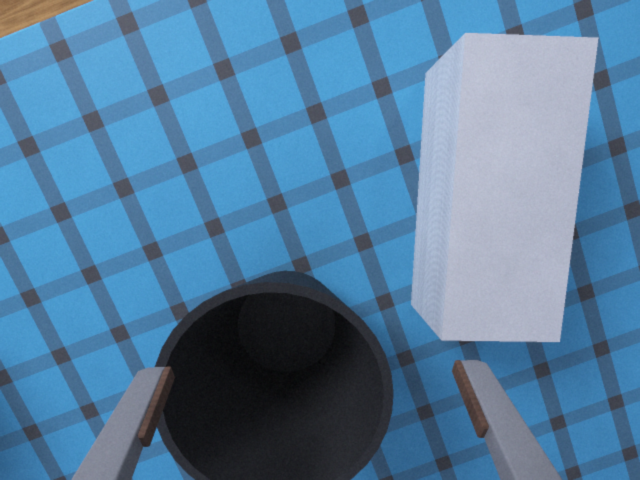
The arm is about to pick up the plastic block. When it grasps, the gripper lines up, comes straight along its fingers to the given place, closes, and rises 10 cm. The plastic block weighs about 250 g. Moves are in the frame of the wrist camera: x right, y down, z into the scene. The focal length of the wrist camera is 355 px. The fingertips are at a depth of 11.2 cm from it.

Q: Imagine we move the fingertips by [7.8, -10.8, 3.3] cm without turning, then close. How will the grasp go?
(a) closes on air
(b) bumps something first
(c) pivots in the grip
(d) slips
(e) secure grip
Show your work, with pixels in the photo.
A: Open fingertips: [398, 75] and [611, 74]
Their height above the table: 3.4 cm
Way in: clear.
The fingers overlap it by 1.4 cm from their tips.
Width at the pads: 4.9 cm
Once gripped, the pads press on it head-on.
Weight: about 250 g
Center of mass: [487, 196]
The pads can hold that.
Answer: e

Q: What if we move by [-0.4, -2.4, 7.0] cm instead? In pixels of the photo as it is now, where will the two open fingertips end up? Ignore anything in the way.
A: [223, 273] and [395, 270]

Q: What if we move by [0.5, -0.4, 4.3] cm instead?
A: [226, 325] and [427, 321]

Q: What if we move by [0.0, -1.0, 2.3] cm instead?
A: [198, 323] and [430, 318]

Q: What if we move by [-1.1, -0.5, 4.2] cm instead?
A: [187, 323] and [390, 319]
